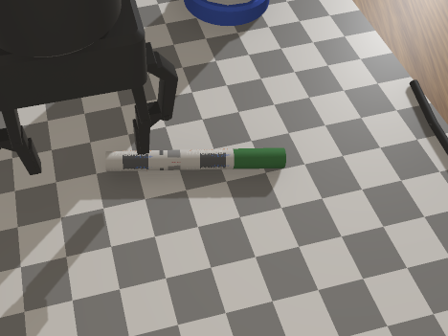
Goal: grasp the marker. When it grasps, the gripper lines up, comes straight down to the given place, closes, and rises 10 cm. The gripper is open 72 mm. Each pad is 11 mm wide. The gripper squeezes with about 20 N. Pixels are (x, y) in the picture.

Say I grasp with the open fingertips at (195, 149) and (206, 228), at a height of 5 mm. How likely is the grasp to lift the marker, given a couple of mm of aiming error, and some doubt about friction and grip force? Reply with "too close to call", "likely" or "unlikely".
likely
